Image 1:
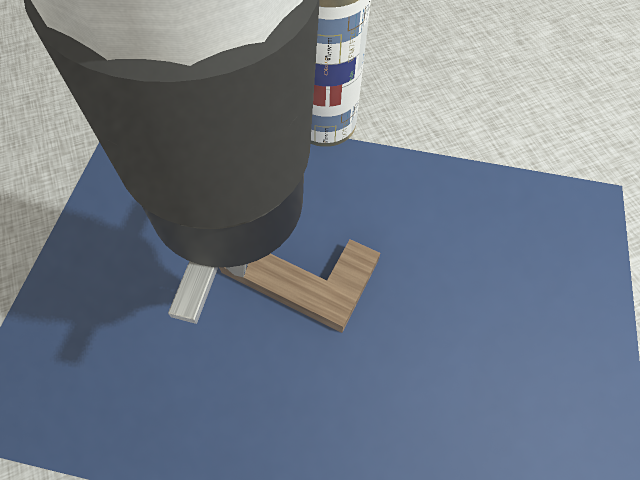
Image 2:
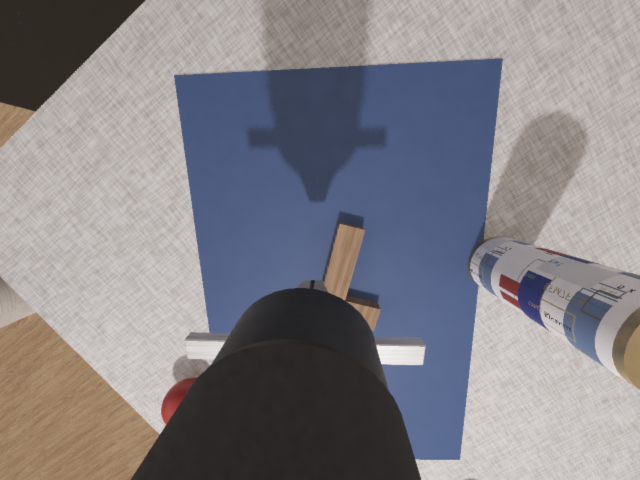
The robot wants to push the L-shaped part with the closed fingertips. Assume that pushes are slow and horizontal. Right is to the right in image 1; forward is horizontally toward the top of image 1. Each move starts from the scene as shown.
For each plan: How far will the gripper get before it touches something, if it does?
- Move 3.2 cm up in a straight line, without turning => All the way
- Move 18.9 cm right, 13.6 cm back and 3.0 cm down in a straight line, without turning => All the way
